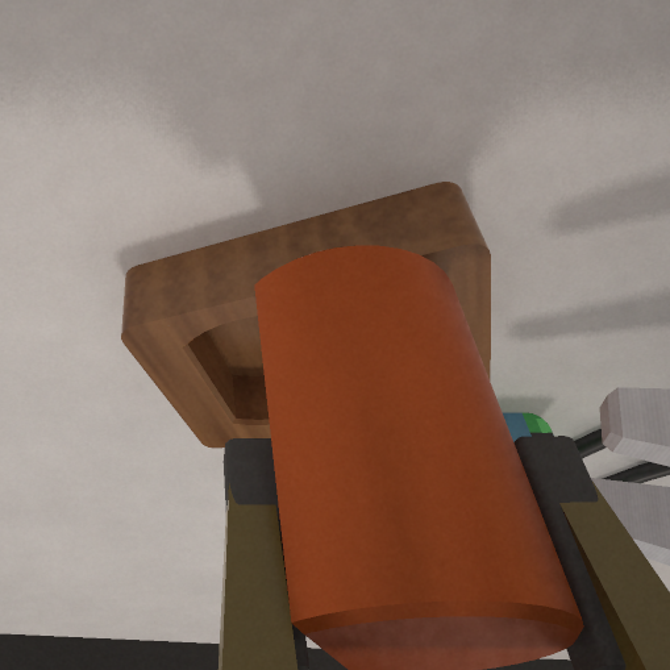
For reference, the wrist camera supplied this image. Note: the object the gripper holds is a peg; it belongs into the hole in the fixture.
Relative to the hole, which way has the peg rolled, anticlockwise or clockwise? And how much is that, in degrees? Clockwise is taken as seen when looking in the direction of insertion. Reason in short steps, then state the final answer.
Across its leading end, its midline runs from (265, 335) to (420, 297)
Matched to the hole, that would run from (264, 334) to (421, 298)
So it's rolled about 2° anticlockwise
So: 2° anticlockwise
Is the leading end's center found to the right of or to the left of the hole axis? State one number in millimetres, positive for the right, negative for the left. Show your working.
Leading end at (339, 317), hole at (268, 376)
Gap along the axis ≈ 4.9 mm
Pushed straight in, it lands at (335, 296)
Its miss has a component of 78.5 px to the right
Scale that way ≈ 4.9 px/mm
Offset = 78.5 / 4.9 = 16.0 mm
So: 16.0
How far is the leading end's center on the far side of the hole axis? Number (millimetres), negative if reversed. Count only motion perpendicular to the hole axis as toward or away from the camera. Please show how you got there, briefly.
Leading end at (339, 317), hole at (268, 376)
Gap along the axis ≈ 4.9 mm
Pushed straight in, it lands at (335, 296)
Its miss has a component of 69.2 px nearer to the camera
Scale that way ≈ 2.8 px/mm
Offset = 69.2 / 2.8 = 24.7 mm
So: -24.7
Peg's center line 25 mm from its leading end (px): (366, 440)
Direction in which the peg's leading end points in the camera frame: [0.00, -0.77, 0.64]
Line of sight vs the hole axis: 58°
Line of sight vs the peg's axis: 53°
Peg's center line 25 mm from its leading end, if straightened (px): (366, 440)
